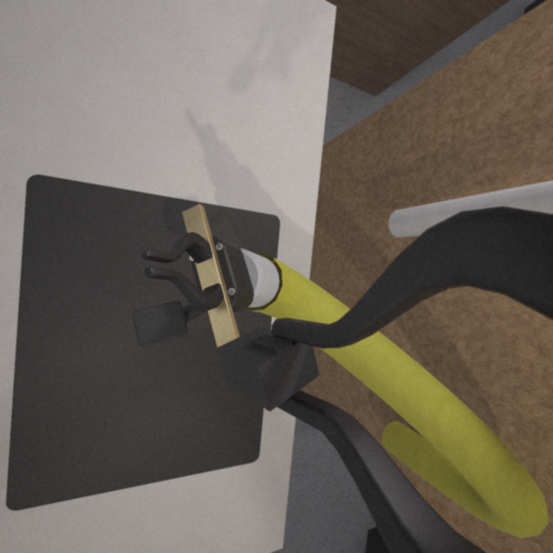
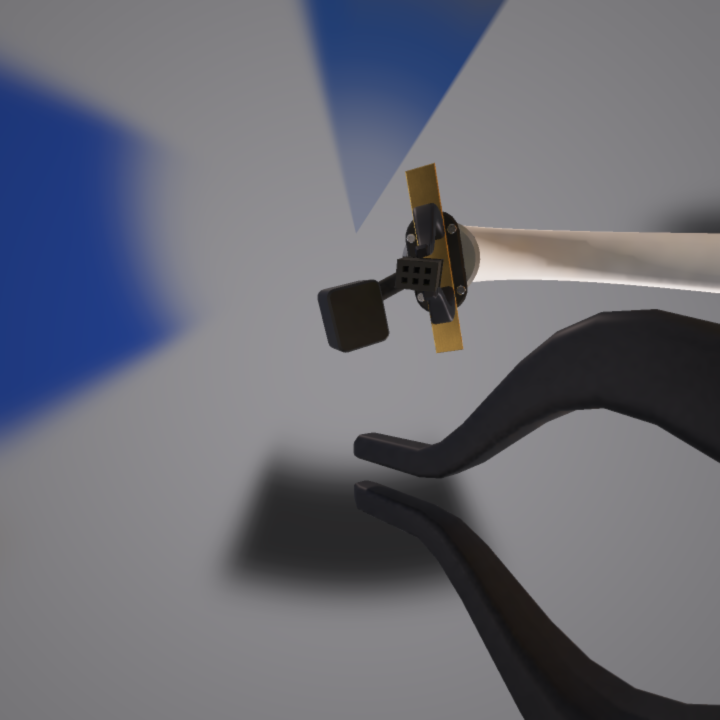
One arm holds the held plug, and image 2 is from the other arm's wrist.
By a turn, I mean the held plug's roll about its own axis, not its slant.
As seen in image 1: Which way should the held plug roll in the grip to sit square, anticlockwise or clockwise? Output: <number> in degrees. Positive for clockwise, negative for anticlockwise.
+16
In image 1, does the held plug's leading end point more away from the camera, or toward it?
away
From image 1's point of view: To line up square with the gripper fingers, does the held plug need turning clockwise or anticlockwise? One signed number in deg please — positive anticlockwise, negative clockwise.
-16
